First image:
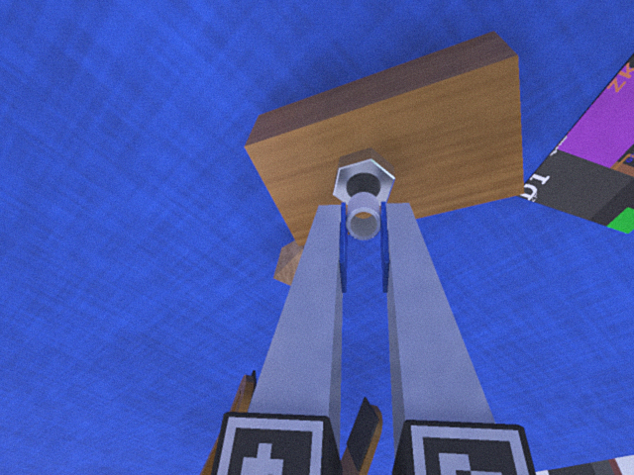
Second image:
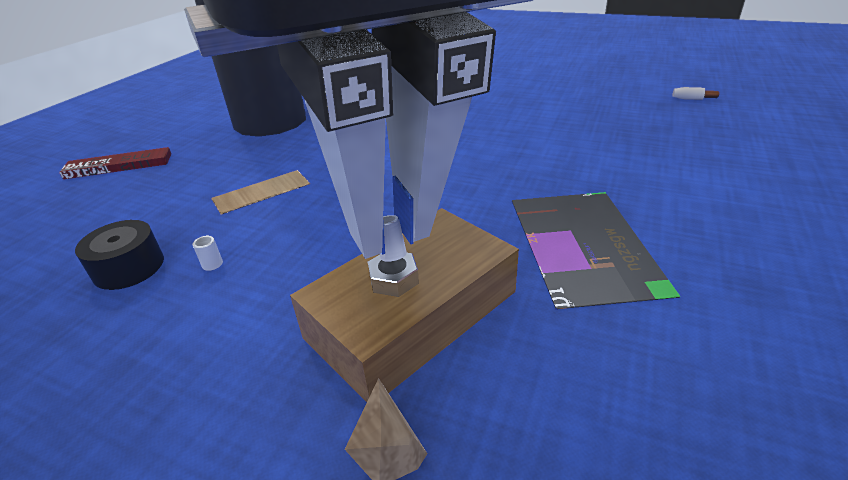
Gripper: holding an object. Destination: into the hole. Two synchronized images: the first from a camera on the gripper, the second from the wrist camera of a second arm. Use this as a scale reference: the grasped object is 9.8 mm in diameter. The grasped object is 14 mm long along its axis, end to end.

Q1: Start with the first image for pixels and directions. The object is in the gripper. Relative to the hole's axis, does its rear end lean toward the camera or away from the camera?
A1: toward
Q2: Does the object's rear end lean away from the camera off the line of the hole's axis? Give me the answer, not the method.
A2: no
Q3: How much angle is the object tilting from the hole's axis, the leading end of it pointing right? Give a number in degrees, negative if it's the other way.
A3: 0
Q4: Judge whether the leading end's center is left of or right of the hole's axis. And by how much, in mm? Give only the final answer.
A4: left, 0.1 mm
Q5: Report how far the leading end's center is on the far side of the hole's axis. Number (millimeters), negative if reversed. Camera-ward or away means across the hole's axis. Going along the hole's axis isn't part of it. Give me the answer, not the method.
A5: 2.9
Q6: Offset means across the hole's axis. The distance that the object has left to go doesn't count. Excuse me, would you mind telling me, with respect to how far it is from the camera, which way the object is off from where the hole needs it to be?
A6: Too far from the camera
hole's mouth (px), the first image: (363, 187)
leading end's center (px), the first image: (363, 207)
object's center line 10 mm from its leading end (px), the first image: (363, 219)
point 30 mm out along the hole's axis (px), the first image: (364, 252)
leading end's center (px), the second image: (393, 255)
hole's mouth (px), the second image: (392, 265)
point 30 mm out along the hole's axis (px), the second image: (384, 198)
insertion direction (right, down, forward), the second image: [0.04, 0.81, 0.59]
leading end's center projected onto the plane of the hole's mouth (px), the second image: (395, 269)
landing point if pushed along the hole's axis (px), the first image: (363, 194)
